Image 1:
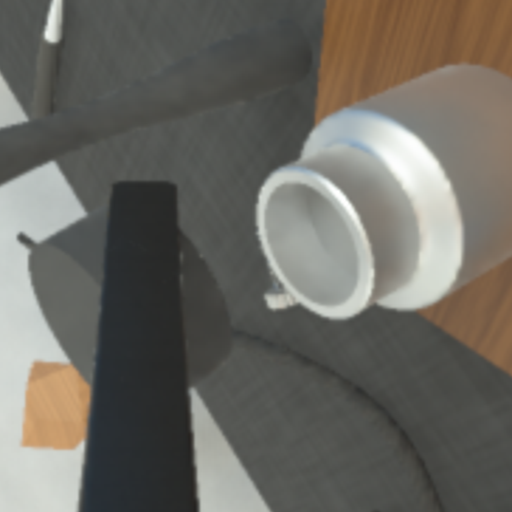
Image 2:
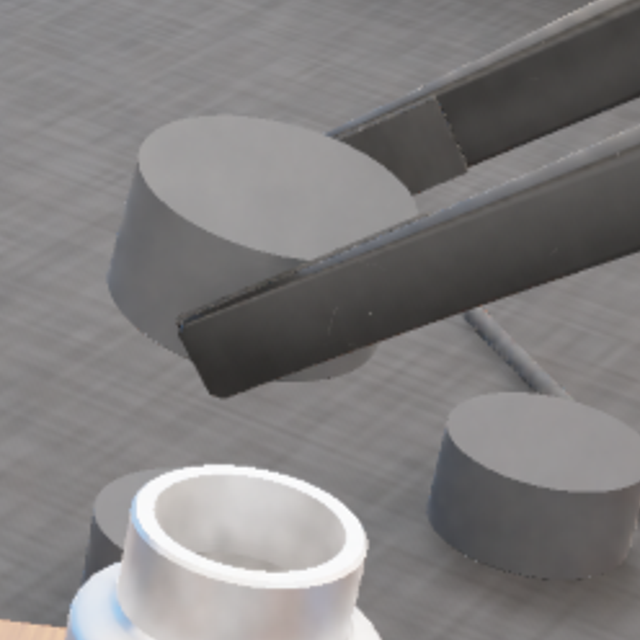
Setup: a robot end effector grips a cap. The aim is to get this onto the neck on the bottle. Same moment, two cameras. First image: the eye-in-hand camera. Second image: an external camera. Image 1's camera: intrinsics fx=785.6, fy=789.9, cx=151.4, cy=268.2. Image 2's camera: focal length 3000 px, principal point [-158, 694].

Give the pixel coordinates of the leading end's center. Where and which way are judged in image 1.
[164, 284]
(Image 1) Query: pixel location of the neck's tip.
[308, 245]
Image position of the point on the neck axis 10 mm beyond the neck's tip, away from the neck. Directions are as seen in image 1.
[274, 263]
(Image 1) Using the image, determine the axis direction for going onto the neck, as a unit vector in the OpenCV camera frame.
[0.82, -0.39, 0.42]
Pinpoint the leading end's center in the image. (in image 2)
[243, 305]
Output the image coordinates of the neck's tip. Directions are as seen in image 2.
[249, 521]
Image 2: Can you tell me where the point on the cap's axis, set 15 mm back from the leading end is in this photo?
[270, 214]
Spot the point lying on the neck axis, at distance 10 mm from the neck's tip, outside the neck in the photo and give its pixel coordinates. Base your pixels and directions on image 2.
[261, 462]
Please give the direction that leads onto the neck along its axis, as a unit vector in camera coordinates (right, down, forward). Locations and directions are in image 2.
[-0.10, 0.83, 0.54]
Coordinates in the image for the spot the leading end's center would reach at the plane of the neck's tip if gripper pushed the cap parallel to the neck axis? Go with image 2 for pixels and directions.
[204, 510]
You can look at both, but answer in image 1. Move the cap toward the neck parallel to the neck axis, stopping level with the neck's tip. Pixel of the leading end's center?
[288, 224]
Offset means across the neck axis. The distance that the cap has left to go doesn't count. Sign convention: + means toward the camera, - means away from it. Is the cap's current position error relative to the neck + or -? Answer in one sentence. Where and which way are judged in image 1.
The error is -.
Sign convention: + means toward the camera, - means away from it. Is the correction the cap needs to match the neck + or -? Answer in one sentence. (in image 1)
The correction is +.
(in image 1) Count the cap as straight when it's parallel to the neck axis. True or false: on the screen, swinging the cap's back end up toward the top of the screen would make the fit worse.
False
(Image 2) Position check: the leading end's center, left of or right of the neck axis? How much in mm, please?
Left, 7 mm
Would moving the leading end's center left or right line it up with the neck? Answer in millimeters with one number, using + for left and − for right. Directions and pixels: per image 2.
-7
